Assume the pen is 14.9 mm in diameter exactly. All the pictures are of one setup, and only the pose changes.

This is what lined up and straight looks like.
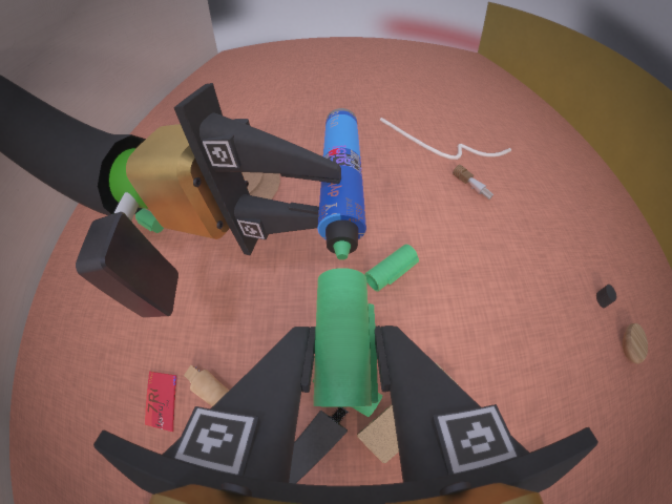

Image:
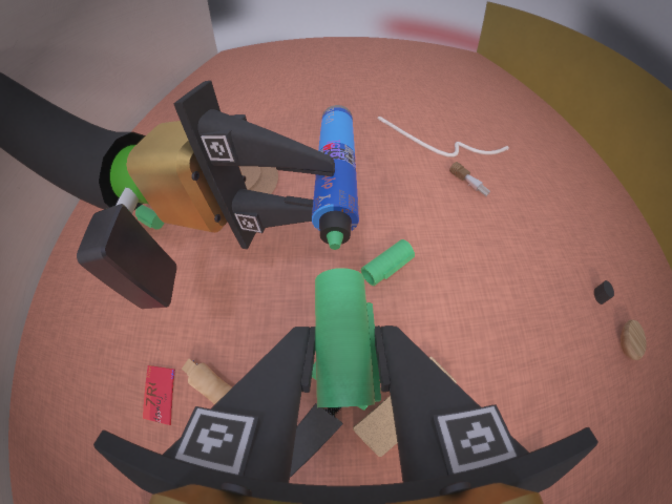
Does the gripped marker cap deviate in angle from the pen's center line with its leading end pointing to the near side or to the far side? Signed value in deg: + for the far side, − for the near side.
-1

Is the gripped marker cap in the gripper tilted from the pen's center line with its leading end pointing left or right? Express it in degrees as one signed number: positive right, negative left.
-3

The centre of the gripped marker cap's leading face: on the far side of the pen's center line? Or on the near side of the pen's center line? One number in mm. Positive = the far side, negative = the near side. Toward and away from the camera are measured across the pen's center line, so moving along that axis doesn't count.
-0.1

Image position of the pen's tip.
(334, 246)

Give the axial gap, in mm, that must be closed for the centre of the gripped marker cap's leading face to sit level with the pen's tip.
15.9 mm

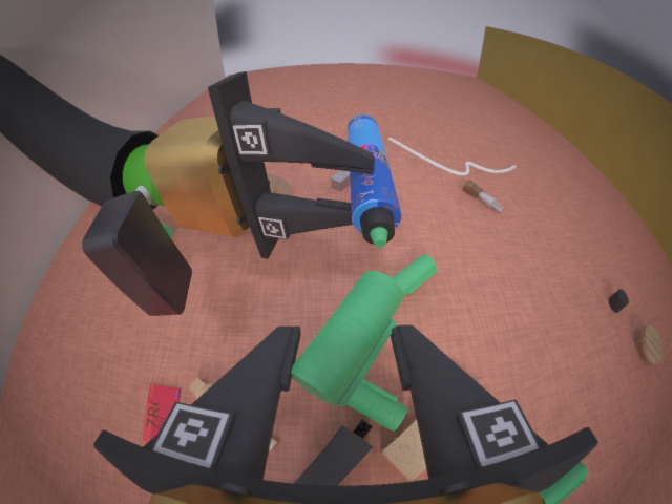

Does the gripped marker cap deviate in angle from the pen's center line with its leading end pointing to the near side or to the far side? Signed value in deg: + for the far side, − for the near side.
8

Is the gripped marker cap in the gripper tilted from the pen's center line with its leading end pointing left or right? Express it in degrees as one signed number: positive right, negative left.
32

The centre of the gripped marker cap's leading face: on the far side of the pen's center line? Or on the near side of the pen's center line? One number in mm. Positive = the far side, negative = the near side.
11.8

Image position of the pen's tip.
(380, 244)

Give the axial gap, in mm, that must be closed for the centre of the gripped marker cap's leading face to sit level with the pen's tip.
13.1 mm

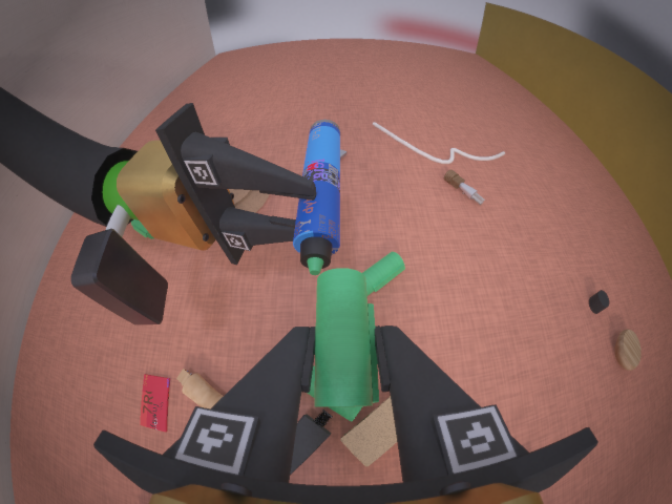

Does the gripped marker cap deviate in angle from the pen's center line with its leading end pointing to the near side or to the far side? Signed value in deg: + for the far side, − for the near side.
0

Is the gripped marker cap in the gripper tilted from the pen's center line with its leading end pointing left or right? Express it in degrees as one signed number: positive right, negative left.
-1

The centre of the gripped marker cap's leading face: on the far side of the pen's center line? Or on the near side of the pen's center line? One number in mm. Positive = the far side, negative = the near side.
-7.7

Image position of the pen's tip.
(314, 272)

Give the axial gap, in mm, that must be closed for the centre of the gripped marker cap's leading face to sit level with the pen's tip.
7.2 mm

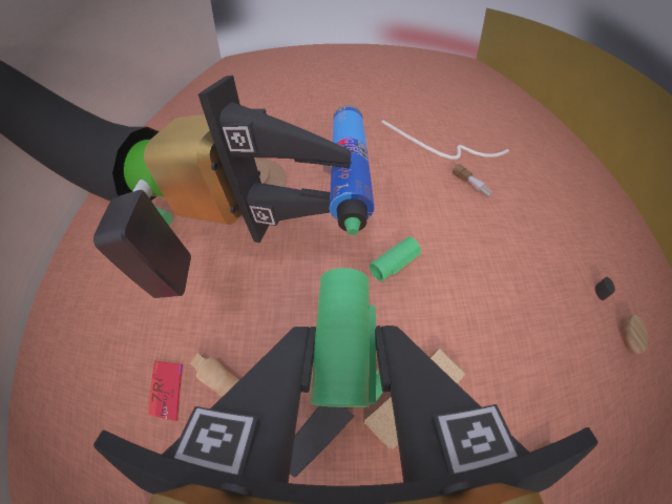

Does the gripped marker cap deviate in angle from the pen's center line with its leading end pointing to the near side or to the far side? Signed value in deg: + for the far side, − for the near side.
0

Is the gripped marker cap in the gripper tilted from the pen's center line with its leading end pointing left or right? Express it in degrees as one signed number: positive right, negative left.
2

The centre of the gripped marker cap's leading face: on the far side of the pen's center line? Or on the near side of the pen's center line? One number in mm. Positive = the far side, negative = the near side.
0.5

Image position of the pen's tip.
(352, 232)

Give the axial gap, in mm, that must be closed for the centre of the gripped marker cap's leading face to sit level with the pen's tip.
24.2 mm

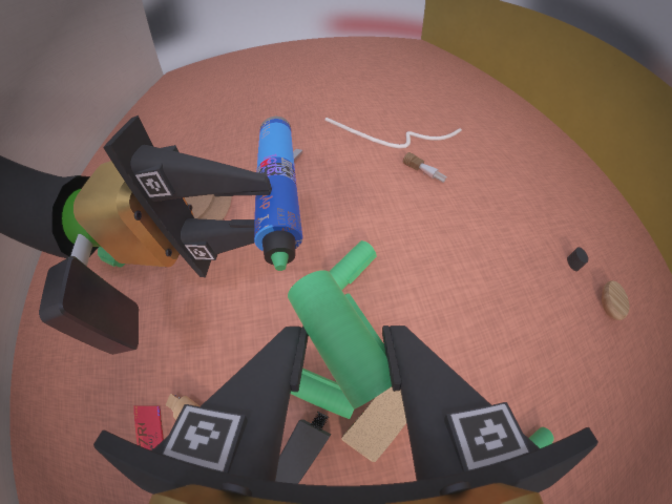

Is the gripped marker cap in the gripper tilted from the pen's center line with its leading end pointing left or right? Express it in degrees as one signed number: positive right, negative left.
-21

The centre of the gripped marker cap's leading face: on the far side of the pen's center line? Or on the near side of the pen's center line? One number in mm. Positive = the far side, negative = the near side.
-1.4

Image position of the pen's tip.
(280, 268)

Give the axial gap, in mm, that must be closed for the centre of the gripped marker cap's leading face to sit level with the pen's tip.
10.5 mm

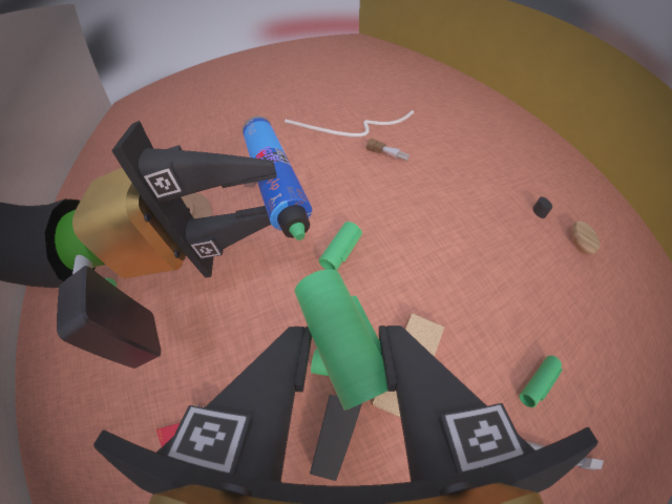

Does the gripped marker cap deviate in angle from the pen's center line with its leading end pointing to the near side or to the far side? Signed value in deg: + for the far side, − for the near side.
0

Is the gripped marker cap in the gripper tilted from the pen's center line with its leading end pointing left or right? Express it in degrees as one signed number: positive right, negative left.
0

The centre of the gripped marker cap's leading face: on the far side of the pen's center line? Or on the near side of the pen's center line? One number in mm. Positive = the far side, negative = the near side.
-3.5

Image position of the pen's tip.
(300, 237)

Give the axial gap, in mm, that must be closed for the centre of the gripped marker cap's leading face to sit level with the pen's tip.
27.3 mm
